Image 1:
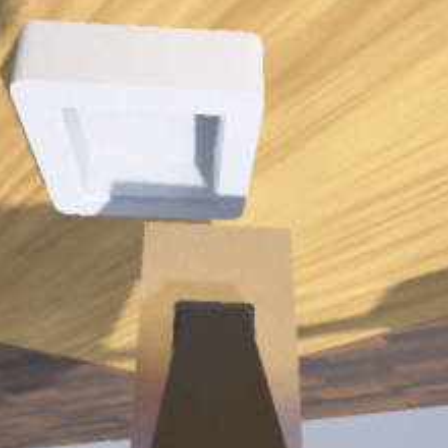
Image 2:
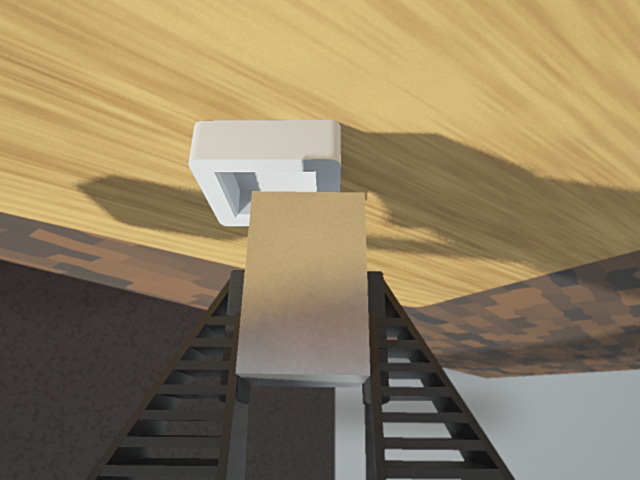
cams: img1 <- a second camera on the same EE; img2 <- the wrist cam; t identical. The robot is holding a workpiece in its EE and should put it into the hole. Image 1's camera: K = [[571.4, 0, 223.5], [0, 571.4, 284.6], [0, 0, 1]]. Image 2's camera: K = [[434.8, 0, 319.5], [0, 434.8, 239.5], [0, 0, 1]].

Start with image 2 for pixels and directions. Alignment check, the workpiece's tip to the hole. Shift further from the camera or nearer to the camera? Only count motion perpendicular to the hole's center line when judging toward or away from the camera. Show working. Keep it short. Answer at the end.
Image 2: tip at (309, 217), hole at (272, 197)
Image 1: tip at (213, 257), hole at (145, 162)
Let g be the gap along the axis, d the offset away from image 2's camera, and s the offset to the right in image 2
s ≈ 11.0 mm
In image 2 it looks 4.6 mm out along the axis: 0.88 g + 0.48 d - 0.02 s = 4.6
In image 1 it looks 15.4 mm across the axis (right is positive): -1.0 d - 0.01 s = 15.4
Solving: g = 13.9 mm, d = -15.5 mm
Answer: Further
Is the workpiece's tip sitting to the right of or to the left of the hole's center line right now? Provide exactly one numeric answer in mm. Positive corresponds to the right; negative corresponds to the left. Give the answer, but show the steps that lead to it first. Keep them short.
Tip at (309, 217), hole at (272, 197)
Gap along the axis ≈ 14.0 mm
Pushed straight in, it lands at (310, 173)
Its miss has a component of 36.8 px to the right
Scale that way ≈ 3.35 px/mm
Offset = 36.8 / 3.35 = 11.0 mm
Answer: 11.0
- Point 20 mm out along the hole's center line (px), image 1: (138, 254)
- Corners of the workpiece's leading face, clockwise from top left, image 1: (145, 221), (291, 228), (267, 286), (149, 281)
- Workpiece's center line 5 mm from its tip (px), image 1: (213, 279)
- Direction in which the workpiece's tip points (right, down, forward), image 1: [0.00, -0.92, 0.40]
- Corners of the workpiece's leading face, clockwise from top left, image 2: (252, 191), (364, 192), (356, 238), (265, 237)
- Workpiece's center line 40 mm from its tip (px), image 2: (305, 370)
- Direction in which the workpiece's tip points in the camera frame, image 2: [0.02, -0.92, 0.40]
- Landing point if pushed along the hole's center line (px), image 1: (214, 199)
